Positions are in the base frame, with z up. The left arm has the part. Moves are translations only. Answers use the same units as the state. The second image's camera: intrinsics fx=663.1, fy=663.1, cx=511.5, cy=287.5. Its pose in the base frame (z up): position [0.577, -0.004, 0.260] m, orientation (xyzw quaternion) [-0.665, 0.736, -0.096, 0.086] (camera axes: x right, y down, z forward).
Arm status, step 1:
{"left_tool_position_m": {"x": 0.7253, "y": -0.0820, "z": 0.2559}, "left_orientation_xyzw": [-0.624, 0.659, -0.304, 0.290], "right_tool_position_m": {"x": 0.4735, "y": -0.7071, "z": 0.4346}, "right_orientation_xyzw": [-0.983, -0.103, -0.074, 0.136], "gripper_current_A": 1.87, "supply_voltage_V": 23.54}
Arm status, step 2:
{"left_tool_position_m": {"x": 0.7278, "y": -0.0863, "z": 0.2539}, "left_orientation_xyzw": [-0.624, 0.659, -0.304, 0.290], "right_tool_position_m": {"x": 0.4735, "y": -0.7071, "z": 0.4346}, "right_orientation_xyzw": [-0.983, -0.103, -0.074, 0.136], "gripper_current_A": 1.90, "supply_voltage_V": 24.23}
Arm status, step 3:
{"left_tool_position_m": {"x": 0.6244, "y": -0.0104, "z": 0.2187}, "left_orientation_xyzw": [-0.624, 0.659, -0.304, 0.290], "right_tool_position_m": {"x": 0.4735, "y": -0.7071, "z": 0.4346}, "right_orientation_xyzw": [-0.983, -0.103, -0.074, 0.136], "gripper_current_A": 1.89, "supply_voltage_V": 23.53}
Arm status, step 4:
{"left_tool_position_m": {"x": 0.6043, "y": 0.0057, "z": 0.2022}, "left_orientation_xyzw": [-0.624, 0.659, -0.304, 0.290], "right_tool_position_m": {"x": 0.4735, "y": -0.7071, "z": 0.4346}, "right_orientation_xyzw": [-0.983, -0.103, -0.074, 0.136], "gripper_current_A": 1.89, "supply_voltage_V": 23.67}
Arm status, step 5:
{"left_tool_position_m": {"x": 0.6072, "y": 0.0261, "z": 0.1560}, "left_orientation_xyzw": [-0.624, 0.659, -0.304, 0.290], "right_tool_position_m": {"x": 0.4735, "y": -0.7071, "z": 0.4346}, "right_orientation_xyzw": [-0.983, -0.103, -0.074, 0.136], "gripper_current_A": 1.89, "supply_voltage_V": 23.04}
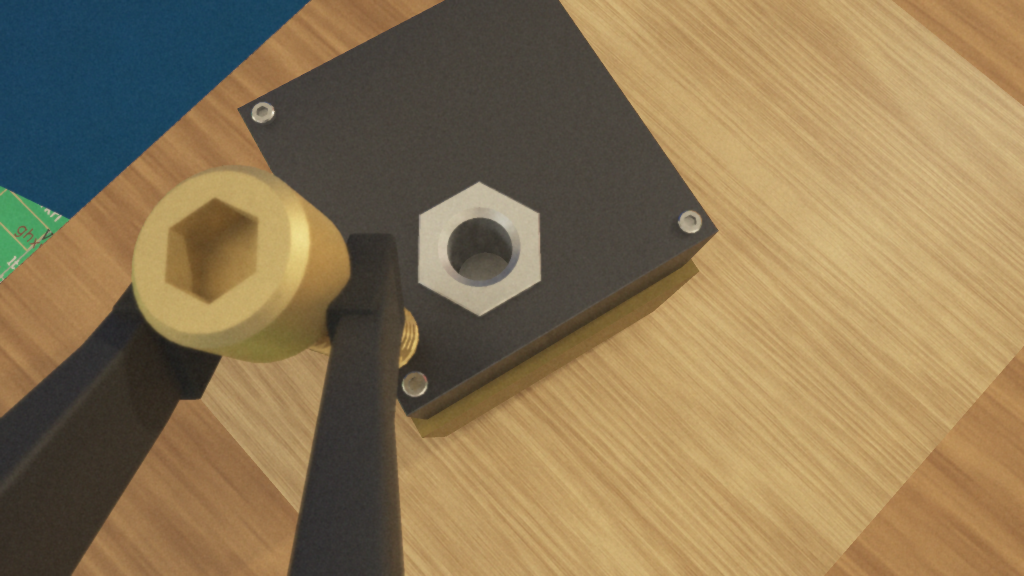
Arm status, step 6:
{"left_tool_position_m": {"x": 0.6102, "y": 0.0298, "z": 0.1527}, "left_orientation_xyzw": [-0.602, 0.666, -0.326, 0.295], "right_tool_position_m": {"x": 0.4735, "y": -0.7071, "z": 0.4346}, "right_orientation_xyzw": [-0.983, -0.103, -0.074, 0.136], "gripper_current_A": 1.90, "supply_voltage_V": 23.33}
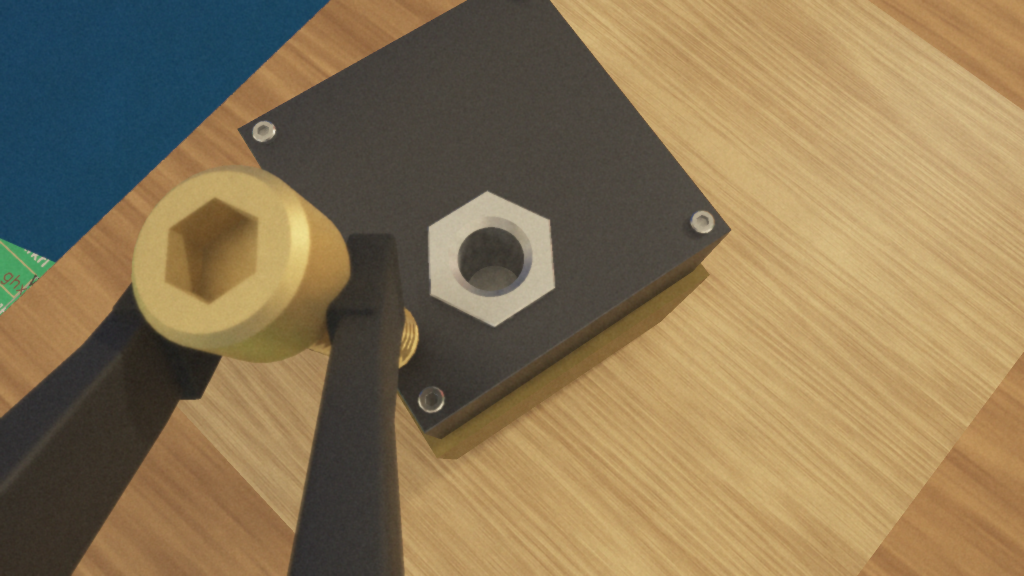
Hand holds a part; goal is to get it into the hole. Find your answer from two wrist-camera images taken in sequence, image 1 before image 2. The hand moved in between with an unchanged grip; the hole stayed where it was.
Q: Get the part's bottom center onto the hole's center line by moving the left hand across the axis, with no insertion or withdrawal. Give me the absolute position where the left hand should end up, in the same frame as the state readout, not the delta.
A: {"x": 0.6291, "y": 0.0050, "z": 0.1527}
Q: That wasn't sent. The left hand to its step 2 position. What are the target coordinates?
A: {"x": 0.7278, "y": -0.0863, "z": 0.2539}
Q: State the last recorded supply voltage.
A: 23.33 V
